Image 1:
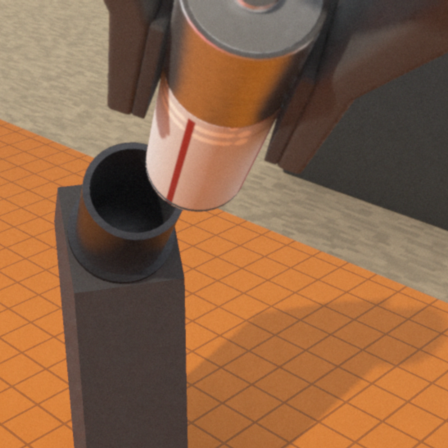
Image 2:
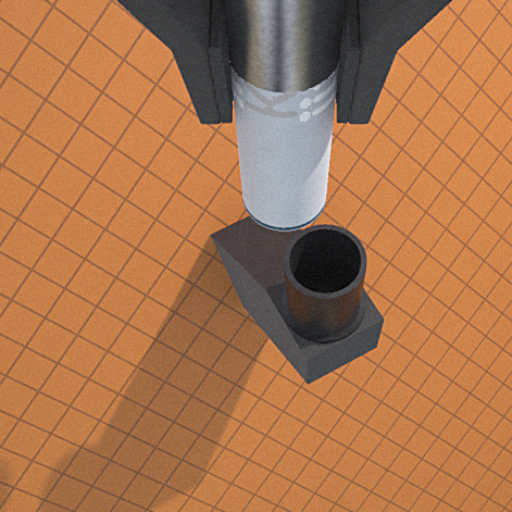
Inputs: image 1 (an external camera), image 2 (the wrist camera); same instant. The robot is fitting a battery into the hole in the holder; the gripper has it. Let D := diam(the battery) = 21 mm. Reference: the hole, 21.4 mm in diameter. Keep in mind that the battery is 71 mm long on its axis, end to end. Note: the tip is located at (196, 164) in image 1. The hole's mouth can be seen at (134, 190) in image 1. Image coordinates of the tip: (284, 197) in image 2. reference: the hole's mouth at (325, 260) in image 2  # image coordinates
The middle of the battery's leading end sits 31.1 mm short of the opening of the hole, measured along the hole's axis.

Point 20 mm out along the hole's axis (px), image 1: (144, 158)
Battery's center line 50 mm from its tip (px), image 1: (233, 55)
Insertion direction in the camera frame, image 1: [-0.17, 0.31, 0.94]
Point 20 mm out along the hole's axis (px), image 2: (326, 226)
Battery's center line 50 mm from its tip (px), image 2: (284, 33)
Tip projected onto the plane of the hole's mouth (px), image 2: (289, 254)
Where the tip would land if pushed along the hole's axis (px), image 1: (173, 213)

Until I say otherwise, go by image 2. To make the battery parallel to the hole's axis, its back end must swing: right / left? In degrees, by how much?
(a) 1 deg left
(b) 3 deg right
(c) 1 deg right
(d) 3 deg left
d

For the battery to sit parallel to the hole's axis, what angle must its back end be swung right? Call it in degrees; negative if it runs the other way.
-3

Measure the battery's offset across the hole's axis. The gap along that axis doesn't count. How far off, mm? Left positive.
10.6 mm

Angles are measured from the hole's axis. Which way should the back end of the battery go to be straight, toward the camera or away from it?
Toward the camera, by 3°.

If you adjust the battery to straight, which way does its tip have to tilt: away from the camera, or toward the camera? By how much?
Away from the camera, 3 degrees

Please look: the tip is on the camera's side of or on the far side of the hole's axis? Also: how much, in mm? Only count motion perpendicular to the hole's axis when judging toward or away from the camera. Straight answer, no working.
Far side, 2.3 mm

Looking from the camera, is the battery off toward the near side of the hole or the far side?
Far side
